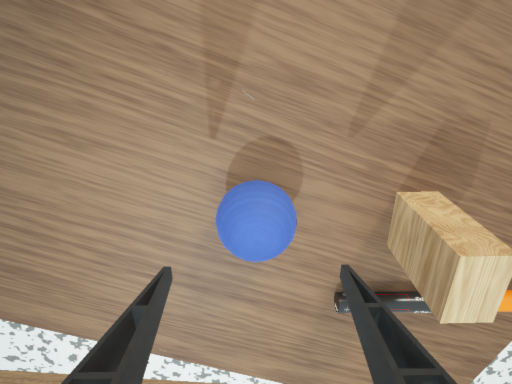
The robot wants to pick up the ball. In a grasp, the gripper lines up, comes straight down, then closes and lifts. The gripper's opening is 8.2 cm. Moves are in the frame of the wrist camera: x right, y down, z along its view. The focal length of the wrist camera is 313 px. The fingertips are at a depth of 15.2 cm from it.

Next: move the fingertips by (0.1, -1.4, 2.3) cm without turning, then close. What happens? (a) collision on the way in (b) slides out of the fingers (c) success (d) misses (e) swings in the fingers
b

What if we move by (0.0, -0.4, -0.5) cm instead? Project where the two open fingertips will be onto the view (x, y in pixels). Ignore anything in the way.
(169, 267) and (343, 265)

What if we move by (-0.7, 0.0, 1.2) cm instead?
(164, 266) and (321, 265)

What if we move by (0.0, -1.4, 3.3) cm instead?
(186, 234) and (325, 233)

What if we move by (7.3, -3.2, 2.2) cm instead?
(314, 204) and (461, 203)

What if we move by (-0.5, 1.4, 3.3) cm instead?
(179, 282) and (317, 281)

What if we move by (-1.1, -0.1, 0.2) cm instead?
(151, 269) and (317, 267)

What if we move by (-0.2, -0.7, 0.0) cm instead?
(168, 258) and (337, 257)

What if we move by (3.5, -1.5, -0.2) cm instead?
(242, 242) and (413, 240)
